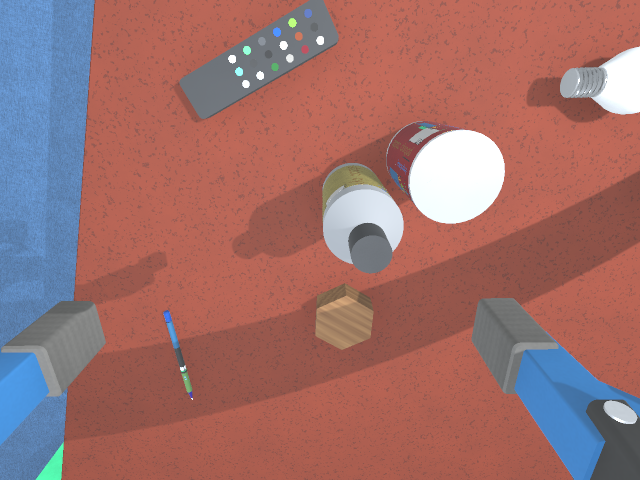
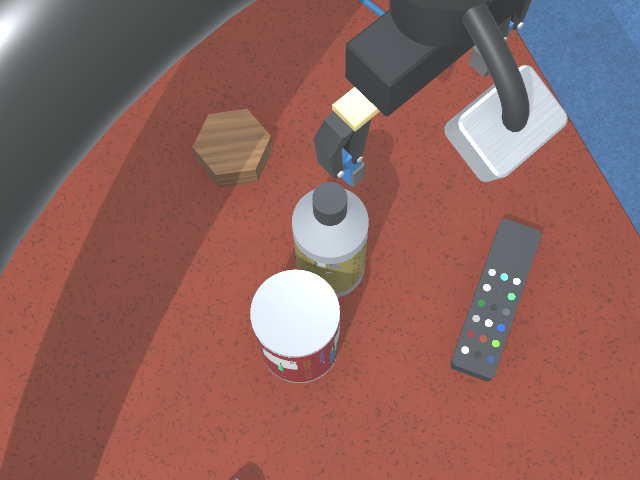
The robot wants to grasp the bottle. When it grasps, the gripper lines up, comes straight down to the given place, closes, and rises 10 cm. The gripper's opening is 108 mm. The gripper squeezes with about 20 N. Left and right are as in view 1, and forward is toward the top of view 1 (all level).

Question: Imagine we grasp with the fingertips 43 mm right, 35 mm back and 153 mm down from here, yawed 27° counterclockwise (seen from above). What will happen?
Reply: It's held firmly, and lifts cleanly.
